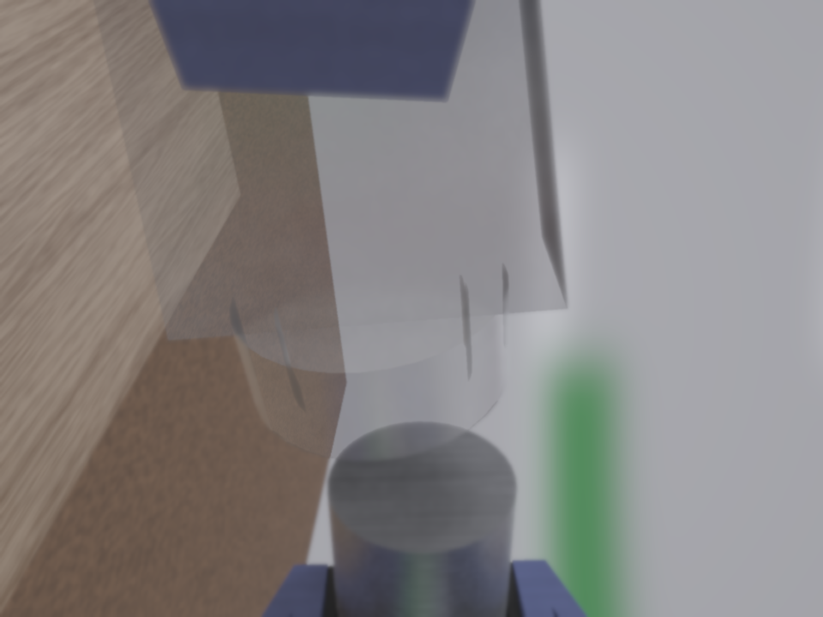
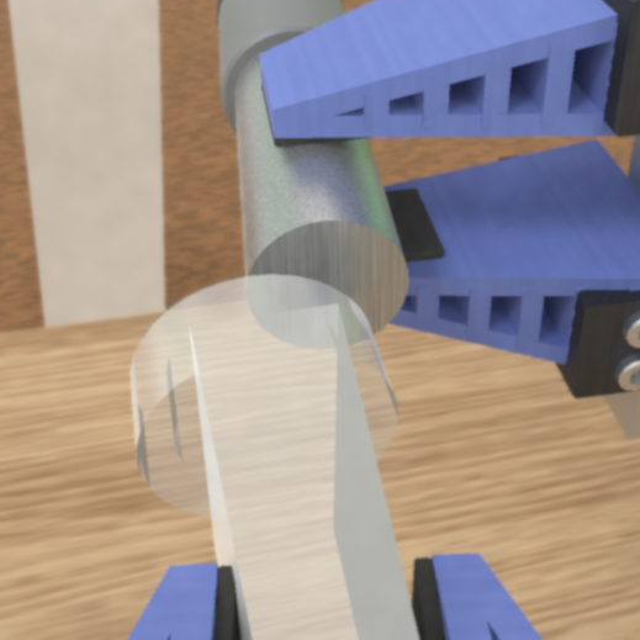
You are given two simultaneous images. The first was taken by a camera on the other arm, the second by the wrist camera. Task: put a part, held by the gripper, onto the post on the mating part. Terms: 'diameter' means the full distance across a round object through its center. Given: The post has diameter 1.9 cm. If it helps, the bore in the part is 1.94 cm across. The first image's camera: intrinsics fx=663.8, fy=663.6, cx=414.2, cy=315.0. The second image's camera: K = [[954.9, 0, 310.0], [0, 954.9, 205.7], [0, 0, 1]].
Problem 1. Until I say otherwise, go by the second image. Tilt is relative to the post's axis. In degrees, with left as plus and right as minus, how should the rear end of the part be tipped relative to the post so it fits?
+6°

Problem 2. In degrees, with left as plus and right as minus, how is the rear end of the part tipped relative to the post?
-6°

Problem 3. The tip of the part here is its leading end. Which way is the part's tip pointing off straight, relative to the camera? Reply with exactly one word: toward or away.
toward

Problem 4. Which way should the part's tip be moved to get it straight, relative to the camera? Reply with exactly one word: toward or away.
away

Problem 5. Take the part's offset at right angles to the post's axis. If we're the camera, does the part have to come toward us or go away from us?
toward us

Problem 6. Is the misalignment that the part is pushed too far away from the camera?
Yes

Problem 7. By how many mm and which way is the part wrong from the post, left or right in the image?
9.4 mm left

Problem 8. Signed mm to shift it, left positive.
-9.4 mm
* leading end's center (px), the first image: (381, 368)
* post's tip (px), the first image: (421, 479)
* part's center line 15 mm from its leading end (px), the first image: (363, 246)
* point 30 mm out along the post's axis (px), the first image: (422, 190)
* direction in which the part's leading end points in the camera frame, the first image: [0.09, 0.82, 0.56]
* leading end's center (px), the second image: (254, 364)
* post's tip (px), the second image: (328, 287)
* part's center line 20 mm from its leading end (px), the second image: (287, 517)
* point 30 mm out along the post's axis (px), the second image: (364, 492)
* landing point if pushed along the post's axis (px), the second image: (251, 321)
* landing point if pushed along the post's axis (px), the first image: (383, 423)
